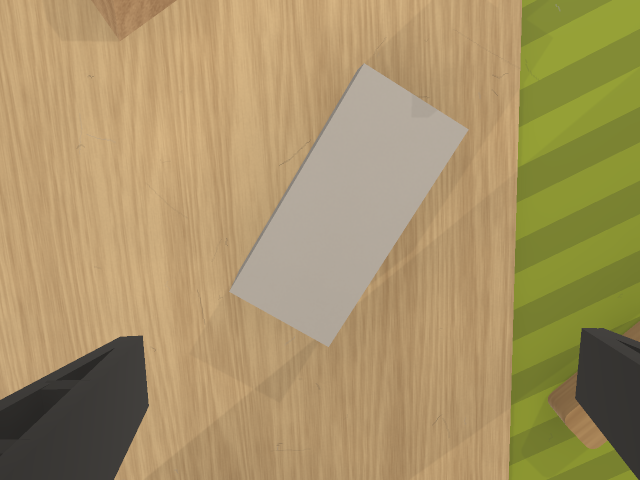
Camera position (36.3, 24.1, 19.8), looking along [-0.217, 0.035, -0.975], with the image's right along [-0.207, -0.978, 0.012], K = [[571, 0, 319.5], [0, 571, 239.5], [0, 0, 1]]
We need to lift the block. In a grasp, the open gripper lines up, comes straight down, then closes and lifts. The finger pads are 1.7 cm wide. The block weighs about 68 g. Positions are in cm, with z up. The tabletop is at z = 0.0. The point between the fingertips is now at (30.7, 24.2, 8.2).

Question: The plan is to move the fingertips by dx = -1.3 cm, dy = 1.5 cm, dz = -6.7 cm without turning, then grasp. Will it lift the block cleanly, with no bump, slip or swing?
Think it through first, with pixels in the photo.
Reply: Open fingertips: (170, 326) and (451, 321)
Their height above the table: 1.5 cm
Way in: clear.
The fingers overlap it by 1.0 cm from their tips.
They meet a corner or a slope.
That's too steep for friction to hold.
Answer: No.

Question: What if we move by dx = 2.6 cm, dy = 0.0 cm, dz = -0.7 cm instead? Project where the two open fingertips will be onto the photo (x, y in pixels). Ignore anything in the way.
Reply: (122, 248) and (550, 242)

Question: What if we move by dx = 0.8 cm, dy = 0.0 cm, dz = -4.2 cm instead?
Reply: (179, 282) and (508, 276)
